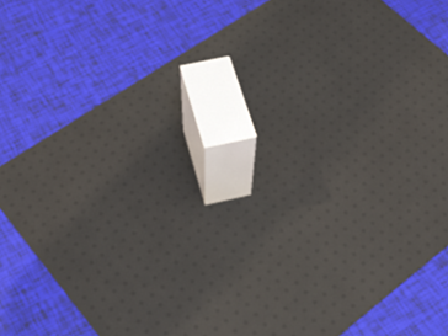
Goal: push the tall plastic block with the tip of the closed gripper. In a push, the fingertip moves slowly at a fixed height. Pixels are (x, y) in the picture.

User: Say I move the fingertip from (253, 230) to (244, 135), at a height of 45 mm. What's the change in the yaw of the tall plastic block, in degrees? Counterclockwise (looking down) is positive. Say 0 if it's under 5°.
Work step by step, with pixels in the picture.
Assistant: In the picture, it goes mostly up.
The center of mass is at (216, 132). Projected to the push's height, it's at (216, 123).
The push's line passes right of the center of mass.
Pushing up, right of the center of mass, turns it counterclockwise.
Answer: 31
